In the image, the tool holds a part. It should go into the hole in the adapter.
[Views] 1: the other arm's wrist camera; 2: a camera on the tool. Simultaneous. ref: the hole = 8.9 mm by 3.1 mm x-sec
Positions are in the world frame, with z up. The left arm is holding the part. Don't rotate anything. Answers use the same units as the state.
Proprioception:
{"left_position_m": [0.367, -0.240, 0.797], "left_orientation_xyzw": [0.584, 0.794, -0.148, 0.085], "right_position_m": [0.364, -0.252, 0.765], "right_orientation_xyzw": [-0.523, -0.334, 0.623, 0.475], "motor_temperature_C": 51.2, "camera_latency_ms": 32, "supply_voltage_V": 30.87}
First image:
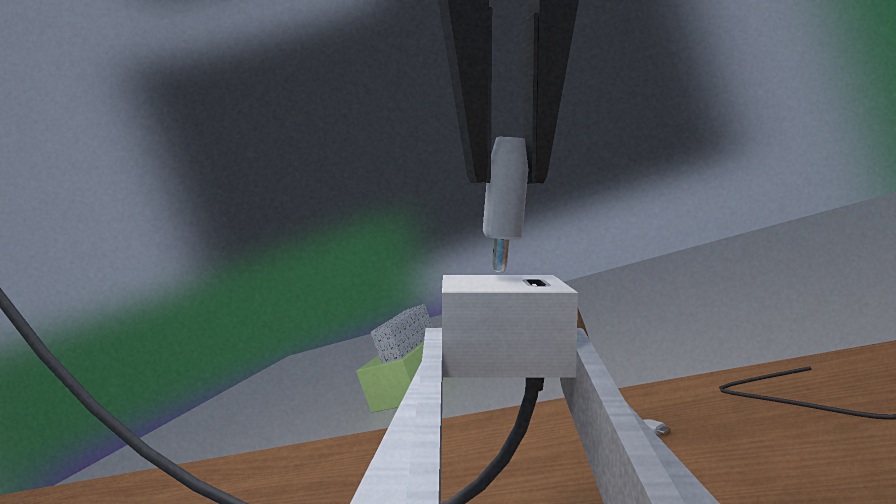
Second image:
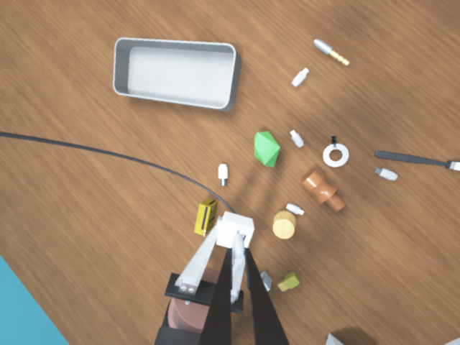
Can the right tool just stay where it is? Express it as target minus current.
[0.000, 0.000, 0.000]
